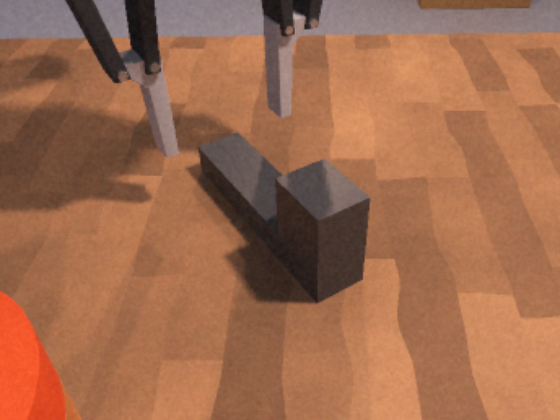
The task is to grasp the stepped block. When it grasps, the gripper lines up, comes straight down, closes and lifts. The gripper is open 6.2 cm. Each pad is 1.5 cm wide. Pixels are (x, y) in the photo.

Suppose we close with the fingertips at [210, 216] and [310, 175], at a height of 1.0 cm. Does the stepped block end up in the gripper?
Yes.
